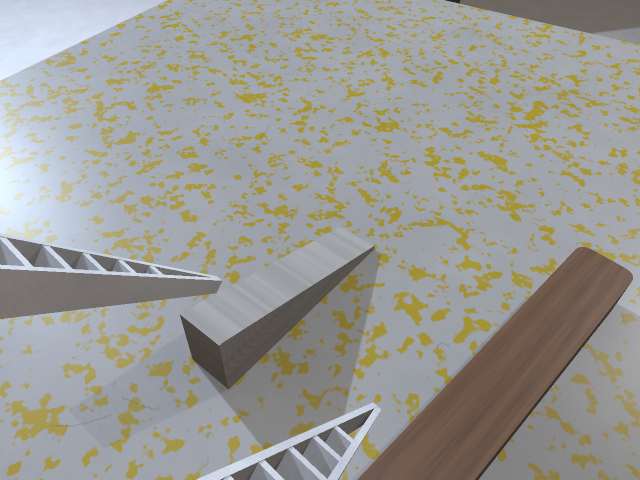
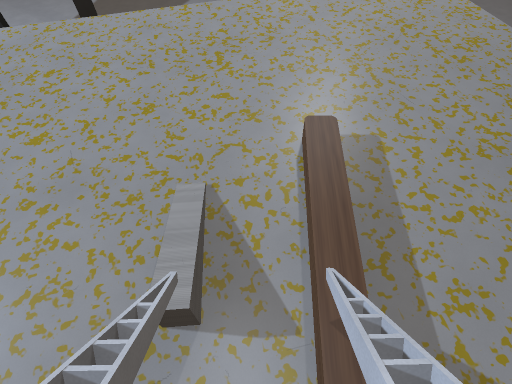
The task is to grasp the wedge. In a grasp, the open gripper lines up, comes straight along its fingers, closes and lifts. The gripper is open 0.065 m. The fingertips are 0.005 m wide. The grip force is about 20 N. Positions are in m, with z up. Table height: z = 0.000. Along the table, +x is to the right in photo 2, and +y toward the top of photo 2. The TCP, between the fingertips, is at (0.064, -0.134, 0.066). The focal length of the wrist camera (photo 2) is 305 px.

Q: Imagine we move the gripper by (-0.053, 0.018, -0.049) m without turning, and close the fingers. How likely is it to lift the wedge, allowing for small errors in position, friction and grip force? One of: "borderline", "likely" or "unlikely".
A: likely
